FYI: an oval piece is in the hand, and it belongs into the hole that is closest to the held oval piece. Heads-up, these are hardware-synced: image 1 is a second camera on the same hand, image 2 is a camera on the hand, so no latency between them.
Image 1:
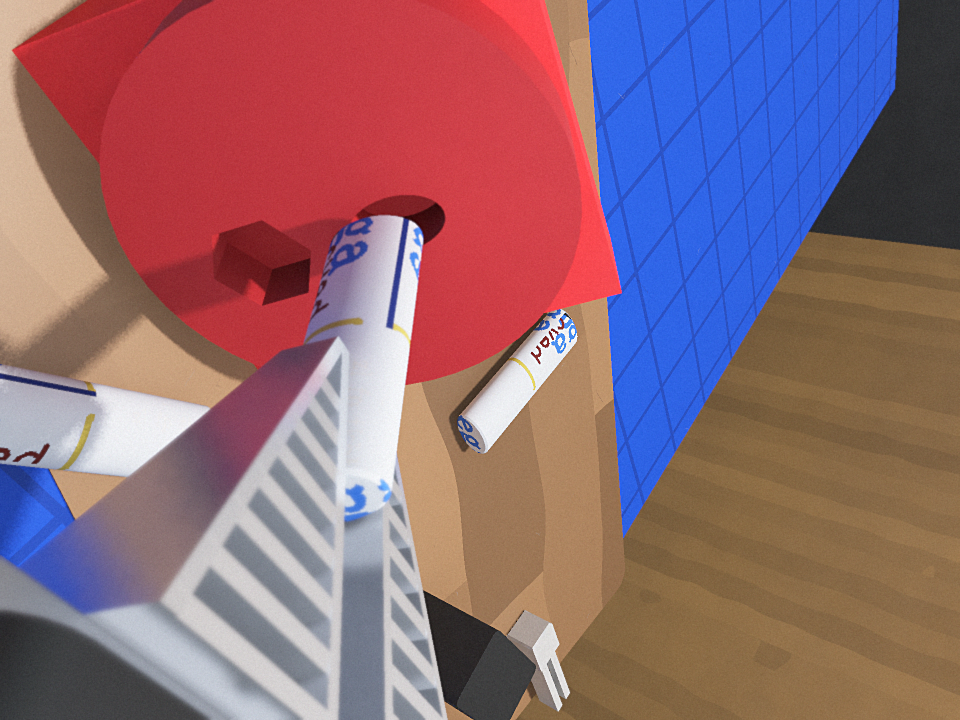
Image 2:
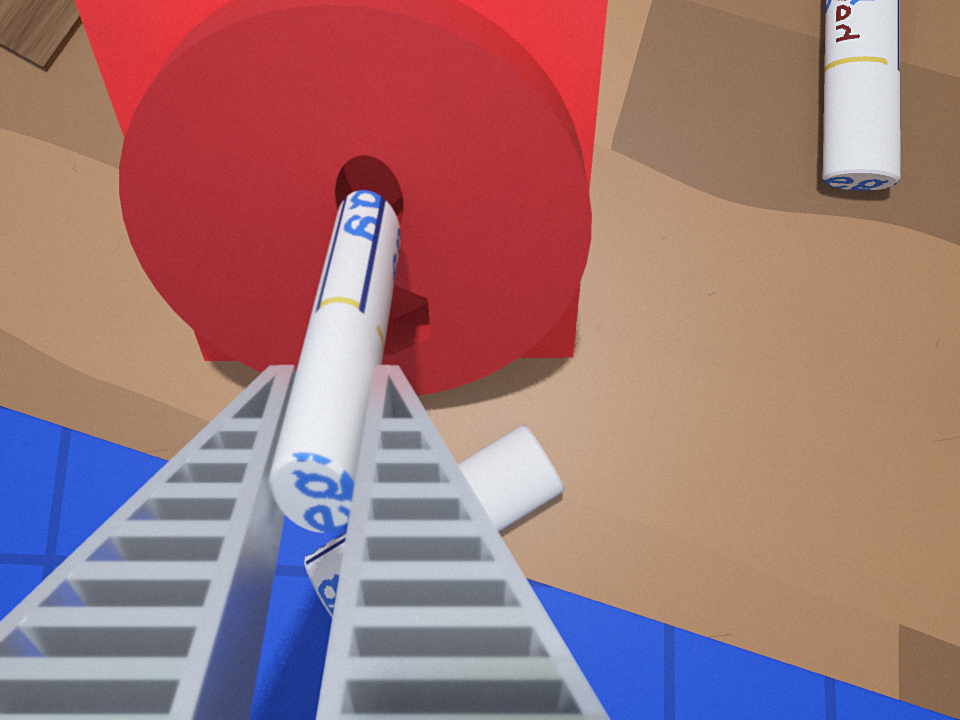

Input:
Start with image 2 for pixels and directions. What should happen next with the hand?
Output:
Shift the oval piece 1.0 mm left and 4.6 mm towards the camera. Then push it straight in.
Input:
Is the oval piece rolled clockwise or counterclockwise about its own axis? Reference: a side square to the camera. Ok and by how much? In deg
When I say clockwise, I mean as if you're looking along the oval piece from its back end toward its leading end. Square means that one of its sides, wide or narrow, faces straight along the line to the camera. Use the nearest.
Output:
counterclockwise, 15°
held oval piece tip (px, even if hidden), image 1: (376, 241)
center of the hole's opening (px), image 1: (397, 225)
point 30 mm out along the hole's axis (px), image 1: (387, 310)
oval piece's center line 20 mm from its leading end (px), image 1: (365, 297)
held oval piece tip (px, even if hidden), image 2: (369, 230)
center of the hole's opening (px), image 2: (369, 201)
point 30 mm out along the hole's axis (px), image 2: (354, 285)
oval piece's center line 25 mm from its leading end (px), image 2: (354, 303)
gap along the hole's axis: 4.6 mm
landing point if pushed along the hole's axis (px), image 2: (371, 218)
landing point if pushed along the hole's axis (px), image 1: (378, 230)
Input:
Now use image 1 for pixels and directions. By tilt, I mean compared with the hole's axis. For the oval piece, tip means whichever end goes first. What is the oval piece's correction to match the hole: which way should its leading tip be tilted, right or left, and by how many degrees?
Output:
Left, 2 degrees
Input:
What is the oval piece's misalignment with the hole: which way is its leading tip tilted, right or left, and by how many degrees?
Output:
Right, 2 degrees
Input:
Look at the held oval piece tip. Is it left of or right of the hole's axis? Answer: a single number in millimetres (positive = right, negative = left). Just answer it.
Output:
-4.2
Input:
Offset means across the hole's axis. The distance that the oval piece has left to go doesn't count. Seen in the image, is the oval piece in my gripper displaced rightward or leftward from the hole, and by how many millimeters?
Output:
Leftward, 4.2 mm
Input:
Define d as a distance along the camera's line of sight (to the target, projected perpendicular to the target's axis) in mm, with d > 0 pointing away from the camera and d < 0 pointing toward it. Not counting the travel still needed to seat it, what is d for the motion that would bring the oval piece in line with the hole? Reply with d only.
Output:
-2.2
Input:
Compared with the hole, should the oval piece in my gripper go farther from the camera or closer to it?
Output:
It should go closer to the camera.
